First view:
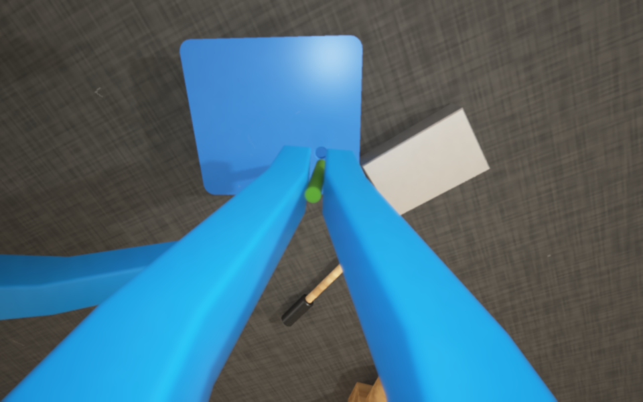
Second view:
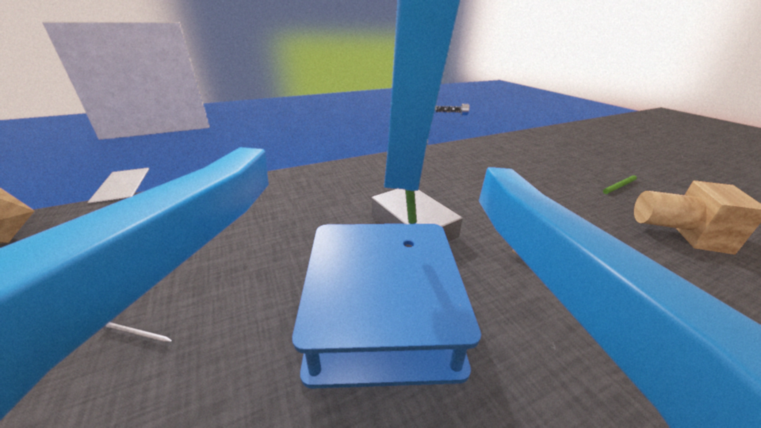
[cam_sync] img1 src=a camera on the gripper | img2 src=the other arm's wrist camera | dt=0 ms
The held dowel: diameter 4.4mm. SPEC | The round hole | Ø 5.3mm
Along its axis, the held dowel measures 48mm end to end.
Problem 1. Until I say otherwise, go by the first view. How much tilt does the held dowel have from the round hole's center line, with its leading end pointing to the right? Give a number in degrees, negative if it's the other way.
+2
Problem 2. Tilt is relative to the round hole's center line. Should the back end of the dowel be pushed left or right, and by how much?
Right, 2°
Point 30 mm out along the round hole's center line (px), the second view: (412, 190)
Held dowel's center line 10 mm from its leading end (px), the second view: (411, 203)
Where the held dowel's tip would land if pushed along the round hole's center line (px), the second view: (410, 242)
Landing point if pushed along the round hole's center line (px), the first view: (322, 155)
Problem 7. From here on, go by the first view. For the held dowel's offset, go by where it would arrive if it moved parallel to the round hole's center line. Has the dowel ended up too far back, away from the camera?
Yes
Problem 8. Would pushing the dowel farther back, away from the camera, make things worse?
Yes
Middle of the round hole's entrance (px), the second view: (408, 243)
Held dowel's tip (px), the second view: (412, 221)
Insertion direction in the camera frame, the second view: [-0.01, 0.85, 0.53]
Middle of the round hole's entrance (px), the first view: (321, 153)
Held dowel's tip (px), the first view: (321, 164)
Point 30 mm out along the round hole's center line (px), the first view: (318, 176)
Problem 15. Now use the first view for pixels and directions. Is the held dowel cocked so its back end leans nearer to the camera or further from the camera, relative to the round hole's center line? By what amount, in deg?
8 degrees nearer
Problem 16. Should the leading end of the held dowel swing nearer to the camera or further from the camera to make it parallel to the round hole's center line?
Nearer
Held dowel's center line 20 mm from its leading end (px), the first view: (318, 174)
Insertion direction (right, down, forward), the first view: [0.03, -0.41, 0.91]
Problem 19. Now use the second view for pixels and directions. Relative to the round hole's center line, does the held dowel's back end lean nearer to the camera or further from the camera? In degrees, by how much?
2 degrees nearer
